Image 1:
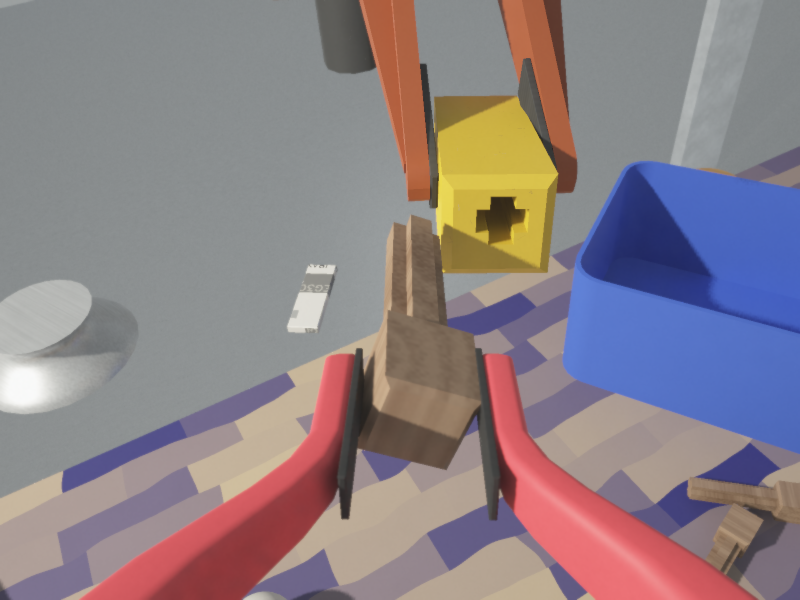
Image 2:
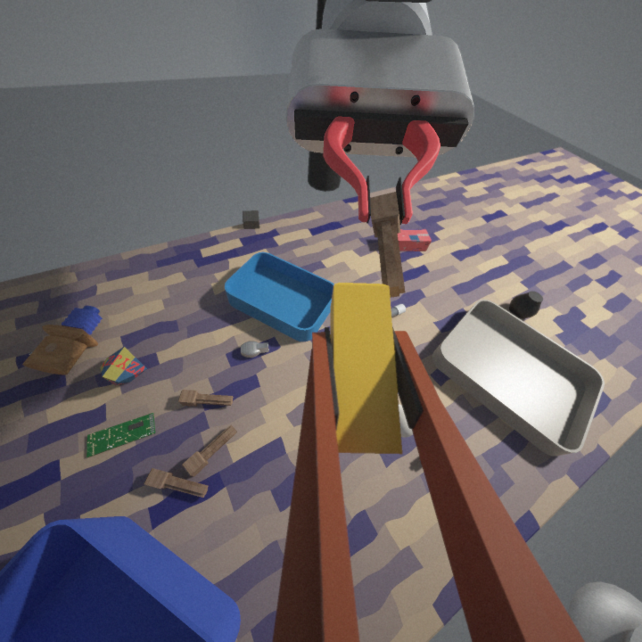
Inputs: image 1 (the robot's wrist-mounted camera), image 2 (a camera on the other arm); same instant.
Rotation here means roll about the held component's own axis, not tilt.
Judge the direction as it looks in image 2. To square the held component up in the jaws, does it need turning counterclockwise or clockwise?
clockwise

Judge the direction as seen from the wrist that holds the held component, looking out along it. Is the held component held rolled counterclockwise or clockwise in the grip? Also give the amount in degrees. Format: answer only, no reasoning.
20° clockwise

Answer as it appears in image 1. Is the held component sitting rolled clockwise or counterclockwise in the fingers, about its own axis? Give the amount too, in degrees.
20° clockwise

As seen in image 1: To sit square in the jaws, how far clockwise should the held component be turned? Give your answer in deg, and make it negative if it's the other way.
-20
